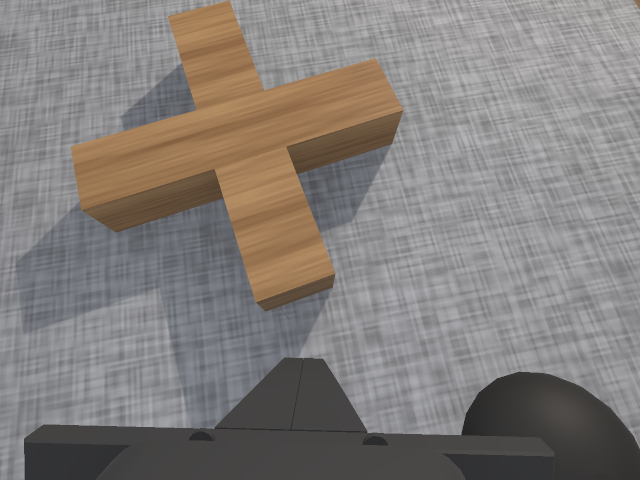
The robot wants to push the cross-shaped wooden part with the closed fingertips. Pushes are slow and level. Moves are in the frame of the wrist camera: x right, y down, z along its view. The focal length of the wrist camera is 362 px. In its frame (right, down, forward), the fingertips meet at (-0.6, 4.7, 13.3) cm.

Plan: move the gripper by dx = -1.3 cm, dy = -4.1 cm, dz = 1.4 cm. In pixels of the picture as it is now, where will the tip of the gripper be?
(271, 253)

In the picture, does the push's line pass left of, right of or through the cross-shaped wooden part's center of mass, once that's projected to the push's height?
Through it

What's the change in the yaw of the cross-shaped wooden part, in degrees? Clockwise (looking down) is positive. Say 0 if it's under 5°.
0

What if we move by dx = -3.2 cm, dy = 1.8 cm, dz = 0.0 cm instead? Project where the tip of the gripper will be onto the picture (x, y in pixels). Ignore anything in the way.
(217, 416)

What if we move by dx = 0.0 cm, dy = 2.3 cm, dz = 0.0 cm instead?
(303, 429)

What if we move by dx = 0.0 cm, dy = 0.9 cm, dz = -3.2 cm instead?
(298, 440)
